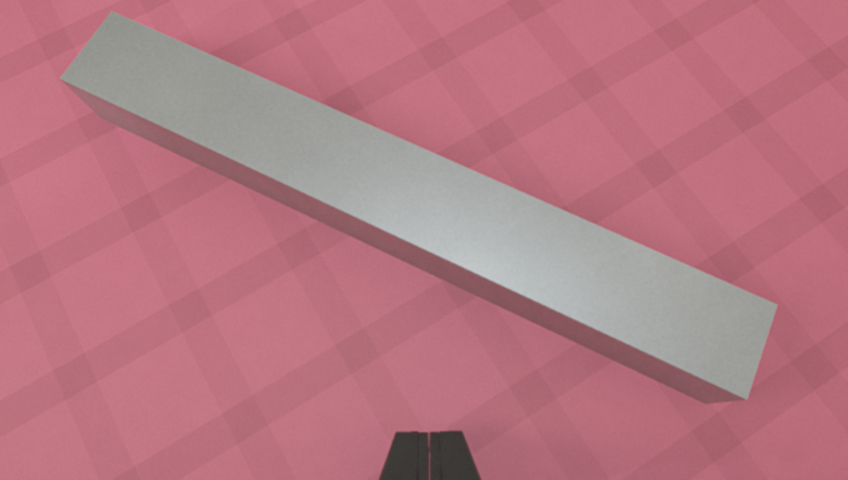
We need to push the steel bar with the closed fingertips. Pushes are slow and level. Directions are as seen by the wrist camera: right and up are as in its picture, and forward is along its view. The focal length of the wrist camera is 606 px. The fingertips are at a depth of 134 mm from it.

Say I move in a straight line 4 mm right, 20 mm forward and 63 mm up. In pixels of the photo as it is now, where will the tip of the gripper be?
(443, 197)

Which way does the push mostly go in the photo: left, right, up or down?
up

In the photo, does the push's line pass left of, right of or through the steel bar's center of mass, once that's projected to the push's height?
Right of it

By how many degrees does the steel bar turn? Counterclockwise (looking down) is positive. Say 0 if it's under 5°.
18
